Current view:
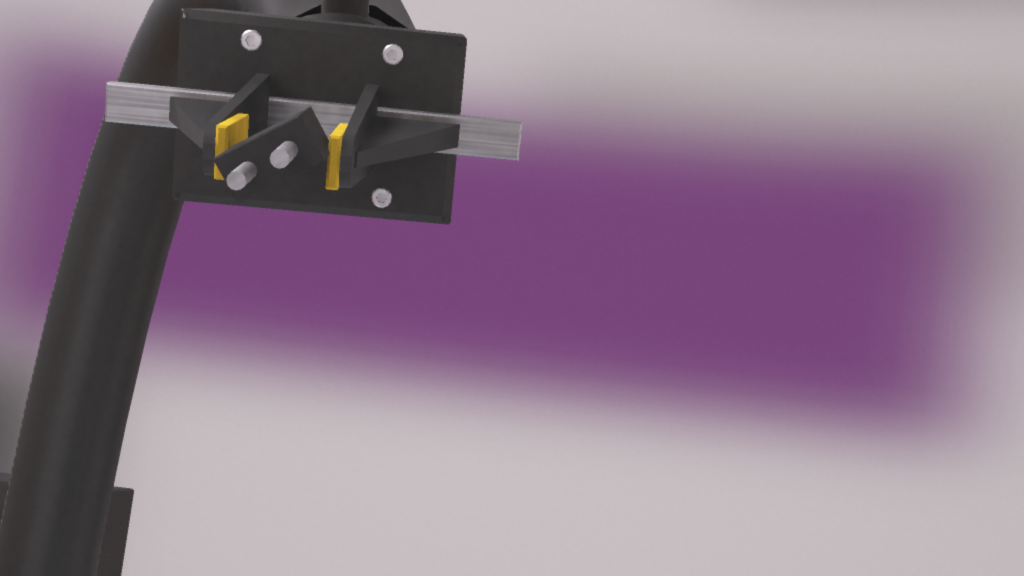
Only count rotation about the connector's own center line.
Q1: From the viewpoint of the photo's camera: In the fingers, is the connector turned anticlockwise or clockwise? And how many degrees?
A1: anticlockwise, 32°
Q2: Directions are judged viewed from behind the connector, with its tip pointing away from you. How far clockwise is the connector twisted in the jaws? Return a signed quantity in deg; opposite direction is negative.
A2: 32
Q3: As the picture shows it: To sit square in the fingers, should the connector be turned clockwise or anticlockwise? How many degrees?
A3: clockwise, 32°
